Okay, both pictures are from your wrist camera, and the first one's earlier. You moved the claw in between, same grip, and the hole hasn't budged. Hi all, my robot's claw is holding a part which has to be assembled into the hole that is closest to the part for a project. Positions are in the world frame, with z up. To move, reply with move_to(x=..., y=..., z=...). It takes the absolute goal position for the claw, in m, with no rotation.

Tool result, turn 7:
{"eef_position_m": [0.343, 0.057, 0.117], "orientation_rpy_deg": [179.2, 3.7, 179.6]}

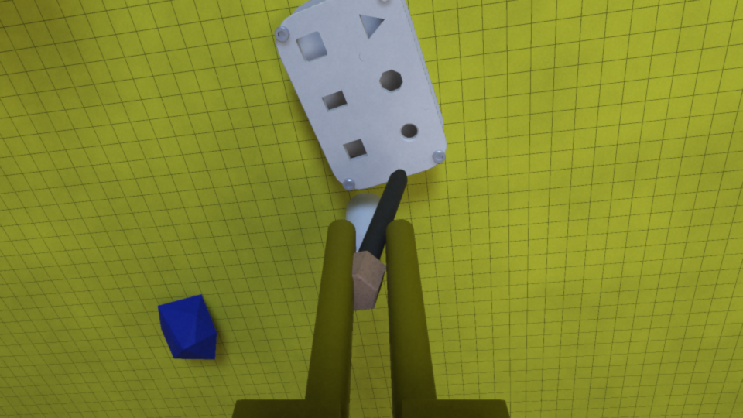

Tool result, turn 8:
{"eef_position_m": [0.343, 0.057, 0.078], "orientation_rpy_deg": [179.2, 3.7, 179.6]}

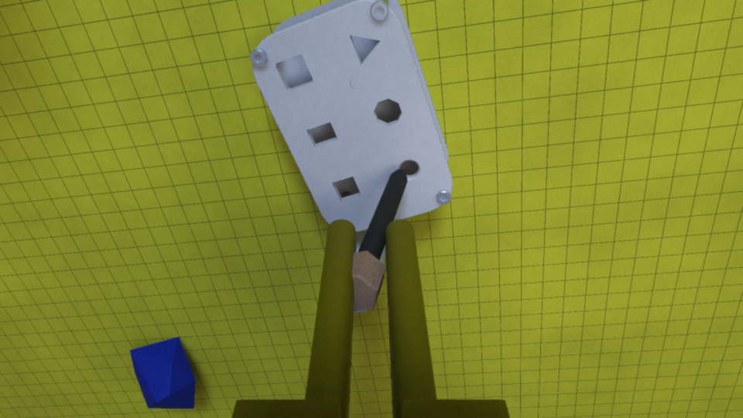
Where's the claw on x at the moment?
0.343

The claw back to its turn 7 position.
move_to(x=0.343, y=0.057, z=0.117)

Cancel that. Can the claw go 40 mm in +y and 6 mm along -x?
move_to(x=0.337, y=0.097, z=0.078)

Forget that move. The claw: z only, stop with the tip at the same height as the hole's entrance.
move_to(x=0.343, y=0.057, z=0.072)
